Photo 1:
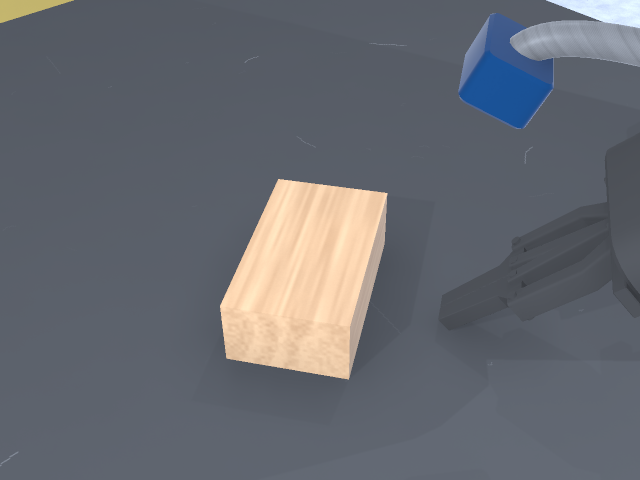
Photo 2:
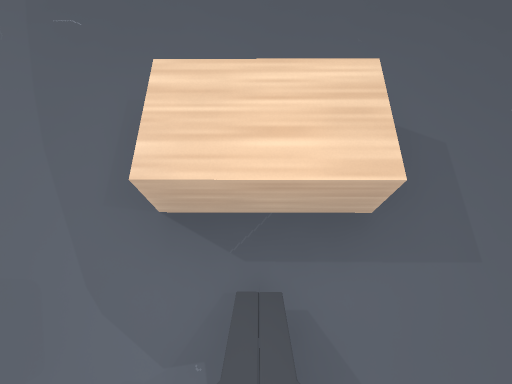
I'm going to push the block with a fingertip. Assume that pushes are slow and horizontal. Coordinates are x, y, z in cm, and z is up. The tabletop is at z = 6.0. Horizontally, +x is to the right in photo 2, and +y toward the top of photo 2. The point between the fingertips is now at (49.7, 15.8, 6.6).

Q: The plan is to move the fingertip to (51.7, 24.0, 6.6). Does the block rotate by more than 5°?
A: Yes

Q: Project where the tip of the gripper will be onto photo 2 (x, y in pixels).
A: (296, 136)

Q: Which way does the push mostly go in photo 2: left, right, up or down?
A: up

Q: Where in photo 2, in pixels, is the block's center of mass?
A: (265, 138)

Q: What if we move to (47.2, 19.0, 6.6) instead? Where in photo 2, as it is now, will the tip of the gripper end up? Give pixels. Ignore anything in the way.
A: (206, 226)

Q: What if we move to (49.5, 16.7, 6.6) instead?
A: (256, 280)

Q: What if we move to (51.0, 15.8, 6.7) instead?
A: (291, 300)

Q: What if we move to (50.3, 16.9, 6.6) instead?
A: (272, 274)
